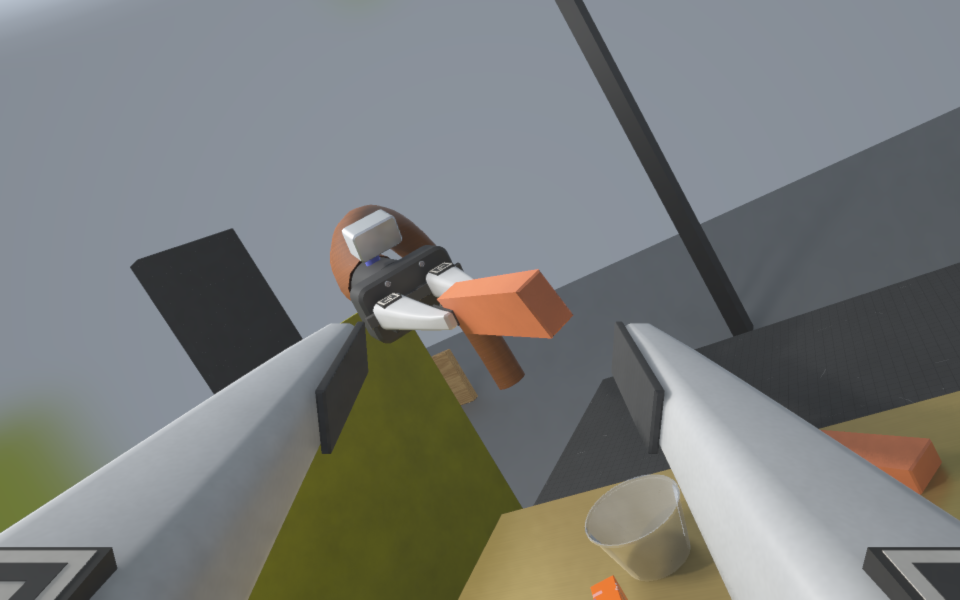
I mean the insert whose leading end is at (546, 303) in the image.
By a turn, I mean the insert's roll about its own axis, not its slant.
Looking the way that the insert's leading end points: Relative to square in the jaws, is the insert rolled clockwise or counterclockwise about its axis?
Clockwise
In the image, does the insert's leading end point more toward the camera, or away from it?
Toward
